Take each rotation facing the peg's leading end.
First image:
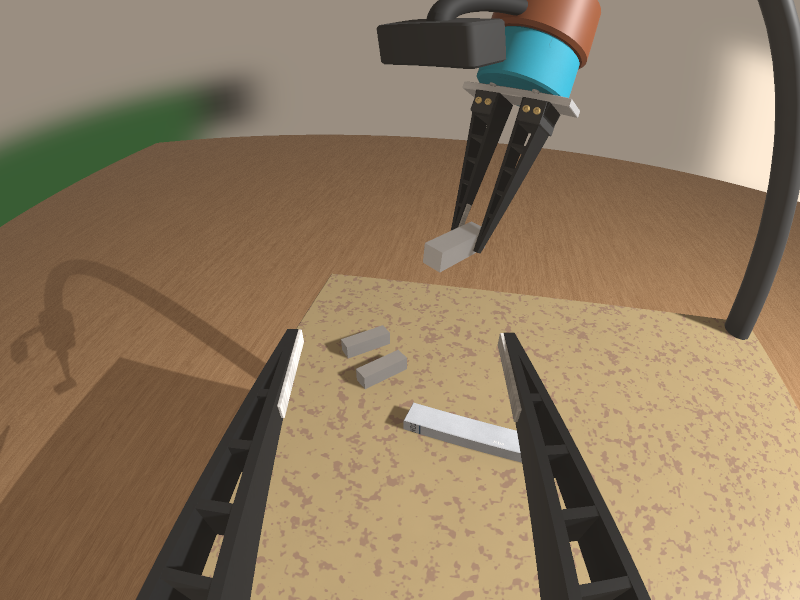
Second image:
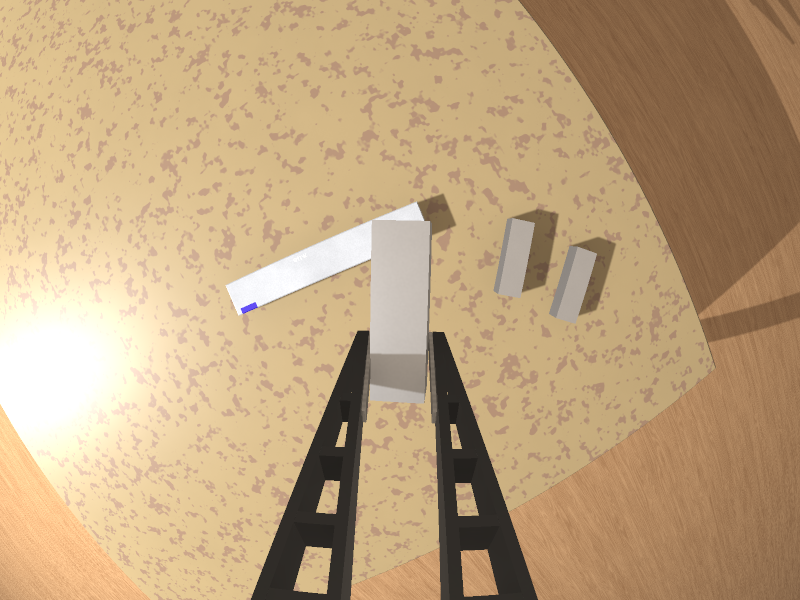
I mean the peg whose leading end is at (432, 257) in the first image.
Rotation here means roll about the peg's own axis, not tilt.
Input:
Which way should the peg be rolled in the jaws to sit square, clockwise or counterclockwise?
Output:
Counterclockwise
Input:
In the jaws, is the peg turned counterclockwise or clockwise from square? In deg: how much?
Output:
Clockwise, 5.8°
